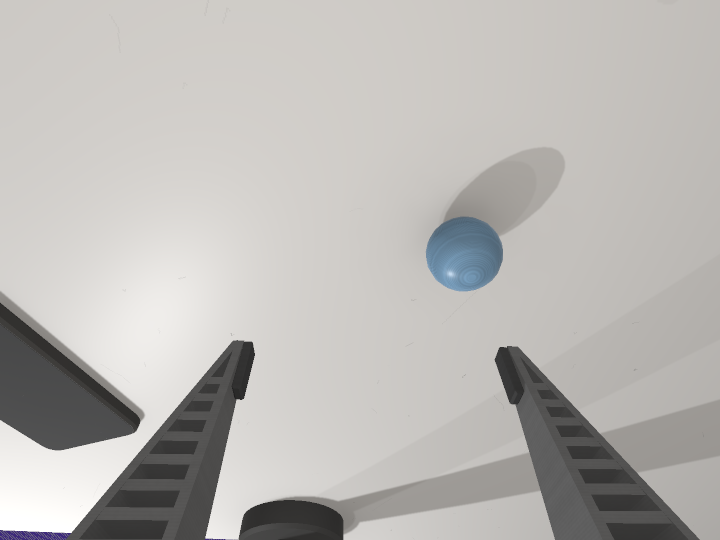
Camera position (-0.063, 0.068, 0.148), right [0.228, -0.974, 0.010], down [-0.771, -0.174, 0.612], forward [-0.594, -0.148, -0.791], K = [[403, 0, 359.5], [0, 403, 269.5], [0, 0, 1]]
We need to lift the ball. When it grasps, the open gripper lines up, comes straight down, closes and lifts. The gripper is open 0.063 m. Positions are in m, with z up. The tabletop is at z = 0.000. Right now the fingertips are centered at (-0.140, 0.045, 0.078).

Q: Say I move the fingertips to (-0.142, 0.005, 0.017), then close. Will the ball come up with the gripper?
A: Yes

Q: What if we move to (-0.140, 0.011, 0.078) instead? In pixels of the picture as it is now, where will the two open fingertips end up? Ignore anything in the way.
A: (381, 365) and (610, 370)

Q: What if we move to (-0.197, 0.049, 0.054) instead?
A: (246, 395) and (408, 398)

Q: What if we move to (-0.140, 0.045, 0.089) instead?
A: (245, 380) and (508, 385)

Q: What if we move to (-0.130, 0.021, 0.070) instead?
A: (354, 313) and (584, 318)
